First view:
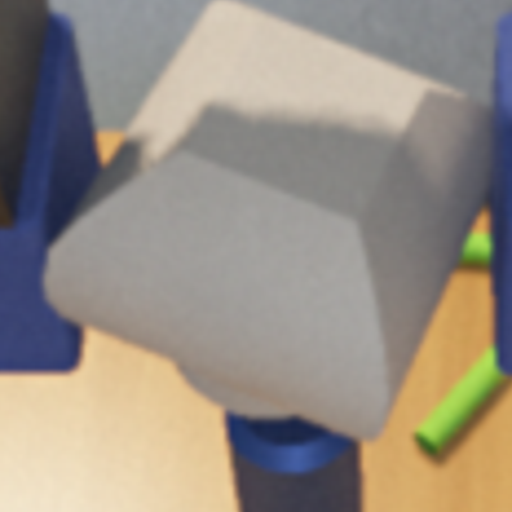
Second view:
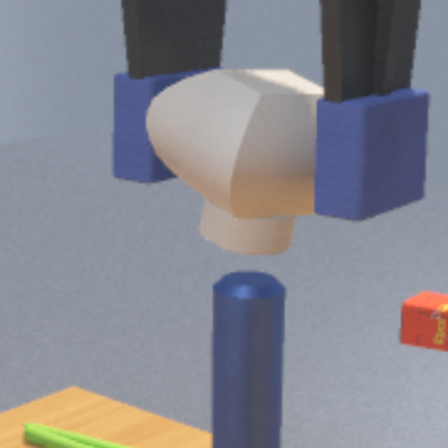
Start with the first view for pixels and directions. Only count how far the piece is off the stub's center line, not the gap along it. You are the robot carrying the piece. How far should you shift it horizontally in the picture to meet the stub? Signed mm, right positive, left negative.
+2.8 mm
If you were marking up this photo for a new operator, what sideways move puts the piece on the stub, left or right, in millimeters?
Right, 2.8 mm
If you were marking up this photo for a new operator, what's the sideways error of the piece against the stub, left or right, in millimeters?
Left, 2.8 mm
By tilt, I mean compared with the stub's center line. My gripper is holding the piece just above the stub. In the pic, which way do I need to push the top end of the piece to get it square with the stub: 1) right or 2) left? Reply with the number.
2
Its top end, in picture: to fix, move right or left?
left
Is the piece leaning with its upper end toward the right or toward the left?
Its upper end is leaning toward the right.
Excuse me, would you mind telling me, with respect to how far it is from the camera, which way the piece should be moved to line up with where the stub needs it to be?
Nearer the camera
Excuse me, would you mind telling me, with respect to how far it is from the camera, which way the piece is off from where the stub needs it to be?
Too far from the camera
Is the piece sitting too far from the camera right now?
Yes
